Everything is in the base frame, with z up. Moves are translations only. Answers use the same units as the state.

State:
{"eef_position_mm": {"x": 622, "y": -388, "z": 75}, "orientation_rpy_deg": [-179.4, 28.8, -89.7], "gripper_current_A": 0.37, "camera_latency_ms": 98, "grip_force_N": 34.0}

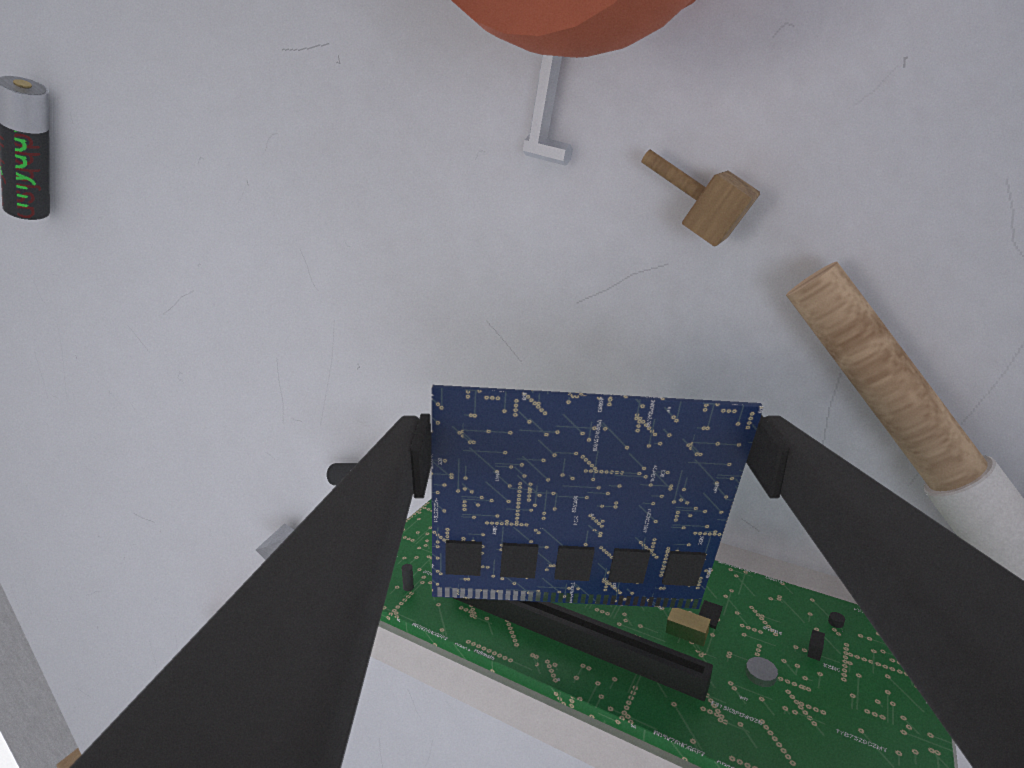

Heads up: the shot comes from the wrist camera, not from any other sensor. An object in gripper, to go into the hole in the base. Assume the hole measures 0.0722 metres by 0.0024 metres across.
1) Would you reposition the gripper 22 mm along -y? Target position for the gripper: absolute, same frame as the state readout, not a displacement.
{"x": 622, "y": -410, "z": 75}
